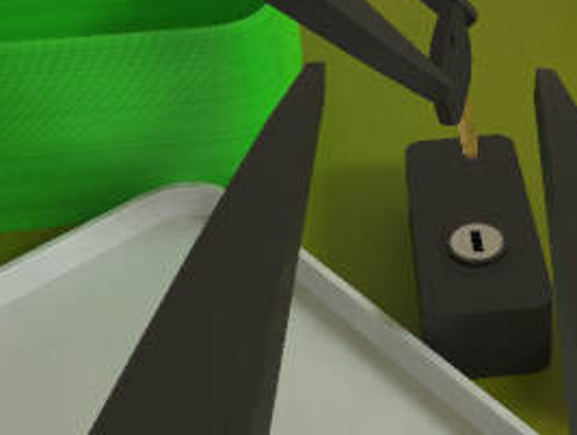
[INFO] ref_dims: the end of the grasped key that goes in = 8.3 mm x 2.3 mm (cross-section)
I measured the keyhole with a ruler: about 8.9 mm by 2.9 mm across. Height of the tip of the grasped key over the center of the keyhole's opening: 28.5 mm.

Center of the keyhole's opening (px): (476, 241)
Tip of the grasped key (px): (472, 155)
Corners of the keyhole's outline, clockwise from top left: (469, 230), (479, 230), (484, 251), (473, 252)
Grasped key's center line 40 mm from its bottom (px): (447, 47)
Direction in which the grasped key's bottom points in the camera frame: [0.17, 0.73, 0.66]
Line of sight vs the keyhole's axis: 49°
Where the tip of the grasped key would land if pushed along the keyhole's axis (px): (474, 239)
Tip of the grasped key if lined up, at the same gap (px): (474, 156)
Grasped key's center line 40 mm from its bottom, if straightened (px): (469, 22)
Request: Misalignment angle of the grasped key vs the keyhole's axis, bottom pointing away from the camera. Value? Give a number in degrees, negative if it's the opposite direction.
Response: 14
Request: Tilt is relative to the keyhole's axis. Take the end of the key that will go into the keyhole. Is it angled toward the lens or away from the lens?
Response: Away from the lens
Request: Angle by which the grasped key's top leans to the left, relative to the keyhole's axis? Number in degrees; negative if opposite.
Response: 8
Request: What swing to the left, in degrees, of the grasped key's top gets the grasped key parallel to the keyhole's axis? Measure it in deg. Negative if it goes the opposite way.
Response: -8
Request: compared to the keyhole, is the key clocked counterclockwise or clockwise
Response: clockwise
